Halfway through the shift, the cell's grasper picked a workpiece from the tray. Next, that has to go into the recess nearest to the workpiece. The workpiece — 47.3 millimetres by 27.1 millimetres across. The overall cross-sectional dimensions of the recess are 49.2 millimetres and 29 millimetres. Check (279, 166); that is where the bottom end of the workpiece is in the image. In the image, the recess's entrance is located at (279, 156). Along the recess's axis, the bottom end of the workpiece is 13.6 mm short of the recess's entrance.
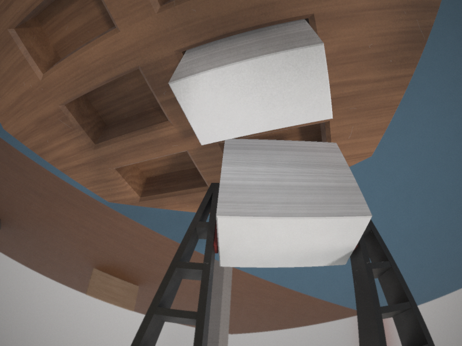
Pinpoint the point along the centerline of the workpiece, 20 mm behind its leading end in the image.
(284, 197)
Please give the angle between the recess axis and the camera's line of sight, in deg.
44
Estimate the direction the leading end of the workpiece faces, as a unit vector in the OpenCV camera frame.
[0.04, -0.62, 0.79]
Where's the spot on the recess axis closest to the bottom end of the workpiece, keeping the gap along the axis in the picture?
(281, 177)
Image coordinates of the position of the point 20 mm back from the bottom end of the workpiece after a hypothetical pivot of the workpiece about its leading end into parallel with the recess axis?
(282, 202)
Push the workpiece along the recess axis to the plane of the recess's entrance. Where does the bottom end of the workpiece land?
(276, 145)
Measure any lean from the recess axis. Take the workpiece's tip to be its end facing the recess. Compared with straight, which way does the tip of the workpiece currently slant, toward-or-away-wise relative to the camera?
Away from the camera
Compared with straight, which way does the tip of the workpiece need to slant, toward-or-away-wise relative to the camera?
Toward the camera
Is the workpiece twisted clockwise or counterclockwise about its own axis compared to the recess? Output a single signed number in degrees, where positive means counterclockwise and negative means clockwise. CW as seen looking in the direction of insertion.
-18
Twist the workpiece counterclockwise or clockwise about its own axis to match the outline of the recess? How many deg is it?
18° counterclockwise
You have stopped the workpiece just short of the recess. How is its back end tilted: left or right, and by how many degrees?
Right, 3°
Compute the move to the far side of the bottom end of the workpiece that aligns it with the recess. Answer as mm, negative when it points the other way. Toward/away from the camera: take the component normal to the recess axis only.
7.6
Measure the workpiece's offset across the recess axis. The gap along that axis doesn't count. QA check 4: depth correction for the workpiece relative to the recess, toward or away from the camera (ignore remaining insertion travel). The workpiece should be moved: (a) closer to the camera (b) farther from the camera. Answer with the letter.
b
